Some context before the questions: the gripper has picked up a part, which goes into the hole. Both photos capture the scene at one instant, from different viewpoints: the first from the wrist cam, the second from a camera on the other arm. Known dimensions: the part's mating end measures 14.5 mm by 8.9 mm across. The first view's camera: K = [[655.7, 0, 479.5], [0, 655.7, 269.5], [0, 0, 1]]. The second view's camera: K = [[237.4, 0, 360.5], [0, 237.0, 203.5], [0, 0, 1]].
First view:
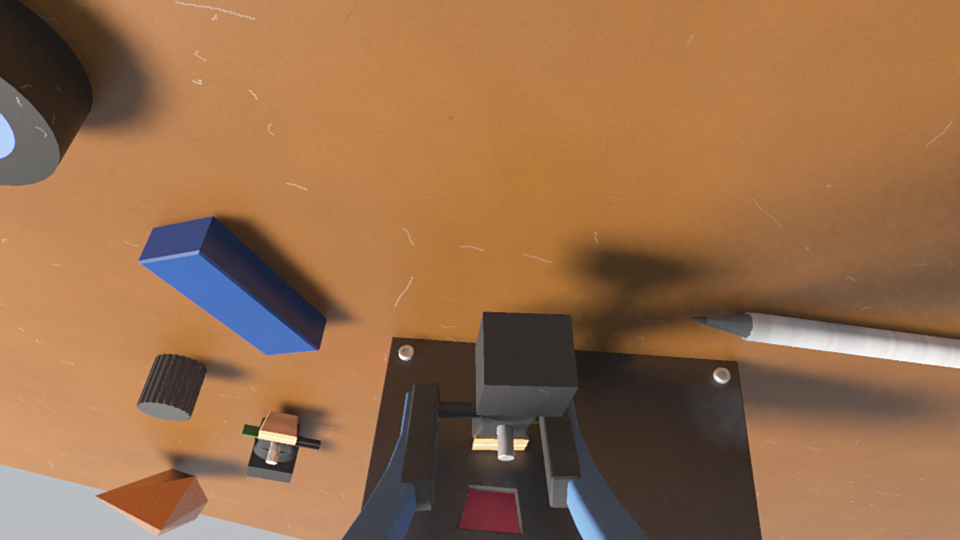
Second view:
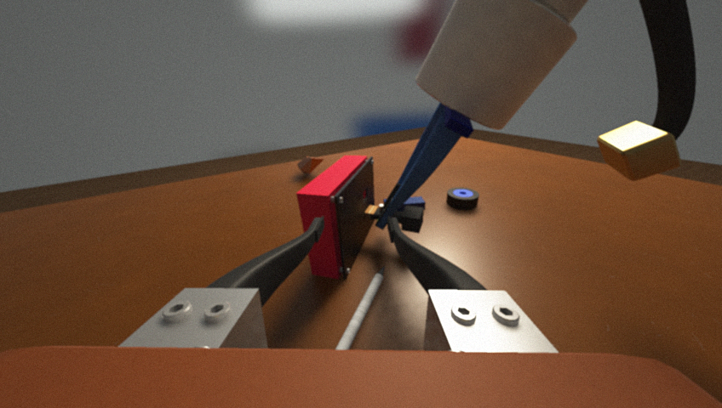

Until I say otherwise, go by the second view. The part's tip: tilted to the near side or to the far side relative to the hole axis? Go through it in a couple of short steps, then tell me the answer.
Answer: If it were straight, the part would be seen about 75° from end-on
It's seen about 69° from end-on
Its back end leans 75 - 69 = 6° to the near side, so its tip points to the far side
Answer: Far side
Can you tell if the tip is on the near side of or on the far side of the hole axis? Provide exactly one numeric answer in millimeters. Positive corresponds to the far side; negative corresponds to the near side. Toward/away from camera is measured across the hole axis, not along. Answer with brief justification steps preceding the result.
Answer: The second view: tip at [367, 212], hole at [365, 194]
The first view: tip at [497, 435], hole at [490, 509]
Let g be the gap along the axis, d the offset away from the second view's camera, and s the offset downward in the second view
s ≈ 18.1 mm
In the second view it looks 3.2 mm out along the axis: 0.96 g + 0.26 d - 0.01 s = 3.2
In the first view it looks 2.5 mm across the axis (right is positive): -0.83 d + 0.55 s = 2.5
Solving: g = 1.1 mm, d = 9.0 mm
Answer: 9.0
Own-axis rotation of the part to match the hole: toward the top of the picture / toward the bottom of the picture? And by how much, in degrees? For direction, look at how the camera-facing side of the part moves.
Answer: 6° up
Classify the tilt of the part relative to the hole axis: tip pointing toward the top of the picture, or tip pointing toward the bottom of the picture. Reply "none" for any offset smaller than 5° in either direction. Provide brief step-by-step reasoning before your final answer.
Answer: Tip at [367, 212]
50 mm back along its center line: [414, 219]
If it were straight, that would be at [415, 216]
The difference has a component of 2.5 px toward the bottom of the picture
At about 1.0 px/mm, that's 2.5 / 1.0 = 2.5 mm
Its back end leans asin(2.5 / 50) = 3° that way, so its tip points toward the top of the picture
Answer: none
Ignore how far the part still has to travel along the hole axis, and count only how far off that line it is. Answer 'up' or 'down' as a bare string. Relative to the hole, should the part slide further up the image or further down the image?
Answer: up
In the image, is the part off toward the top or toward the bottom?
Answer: Bottom
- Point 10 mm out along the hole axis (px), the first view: [490, 499]
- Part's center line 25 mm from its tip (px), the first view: [509, 403]
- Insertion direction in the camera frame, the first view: [0.02, 0.55, 0.83]
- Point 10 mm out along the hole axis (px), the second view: [375, 195]
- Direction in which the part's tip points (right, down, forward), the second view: [-0.92, -0.13, 0.38]
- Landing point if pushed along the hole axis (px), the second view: [366, 212]
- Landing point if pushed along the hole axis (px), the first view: [497, 436]
